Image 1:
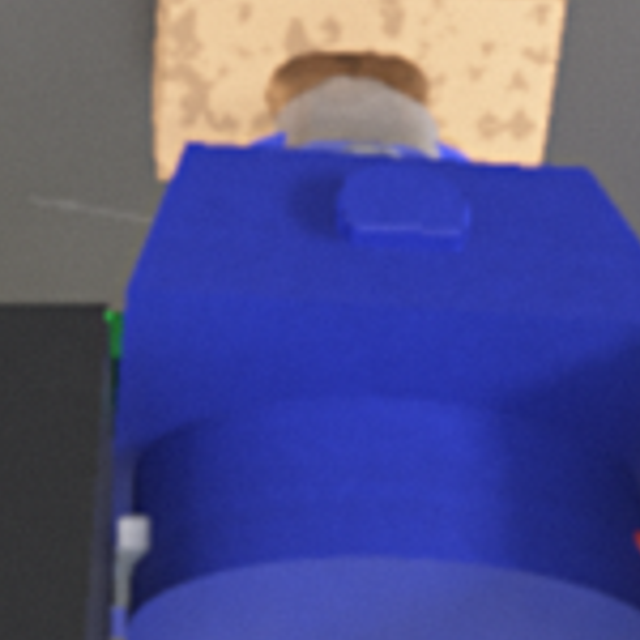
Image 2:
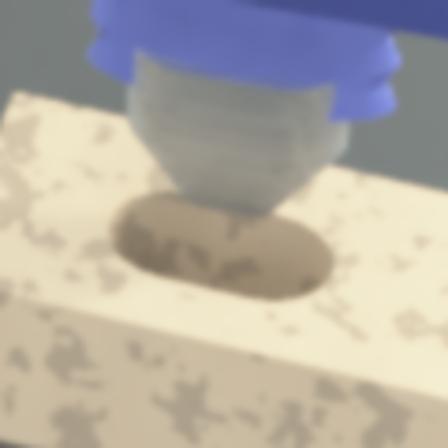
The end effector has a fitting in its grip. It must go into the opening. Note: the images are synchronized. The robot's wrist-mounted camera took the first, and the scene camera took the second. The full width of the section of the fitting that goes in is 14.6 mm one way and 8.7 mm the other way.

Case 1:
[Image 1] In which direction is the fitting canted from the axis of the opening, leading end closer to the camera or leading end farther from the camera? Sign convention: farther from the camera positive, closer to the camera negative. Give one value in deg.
1
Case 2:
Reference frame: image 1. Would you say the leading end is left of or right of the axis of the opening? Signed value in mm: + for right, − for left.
0.4
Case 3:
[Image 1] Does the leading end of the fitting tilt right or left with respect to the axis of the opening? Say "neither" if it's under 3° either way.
Right
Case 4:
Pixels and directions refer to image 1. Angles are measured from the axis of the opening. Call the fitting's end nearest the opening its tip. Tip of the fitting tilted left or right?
Right
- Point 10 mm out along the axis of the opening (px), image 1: (361, 163)
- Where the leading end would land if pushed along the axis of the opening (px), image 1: (347, 77)
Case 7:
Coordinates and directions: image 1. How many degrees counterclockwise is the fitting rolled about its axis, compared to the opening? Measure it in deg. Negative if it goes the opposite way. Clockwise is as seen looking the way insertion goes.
-1
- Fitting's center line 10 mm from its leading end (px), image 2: (241, 70)
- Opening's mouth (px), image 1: (347, 94)
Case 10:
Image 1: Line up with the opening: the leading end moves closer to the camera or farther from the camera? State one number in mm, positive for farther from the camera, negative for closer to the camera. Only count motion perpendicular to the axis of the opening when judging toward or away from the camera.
1.8
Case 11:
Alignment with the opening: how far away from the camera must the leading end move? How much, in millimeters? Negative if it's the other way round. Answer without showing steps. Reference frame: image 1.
1.8
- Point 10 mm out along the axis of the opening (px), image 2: (241, 125)
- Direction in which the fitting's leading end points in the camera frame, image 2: [0.01, 0.68, 0.73]
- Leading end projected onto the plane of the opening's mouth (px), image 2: (225, 228)
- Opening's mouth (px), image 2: (220, 246)
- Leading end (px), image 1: (352, 96)
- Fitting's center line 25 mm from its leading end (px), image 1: (370, 289)
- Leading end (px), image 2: (231, 193)
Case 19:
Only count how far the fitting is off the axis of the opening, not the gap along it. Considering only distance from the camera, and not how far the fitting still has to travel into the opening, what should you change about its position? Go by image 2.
Move it closer to the camera
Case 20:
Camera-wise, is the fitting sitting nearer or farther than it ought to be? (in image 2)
farther
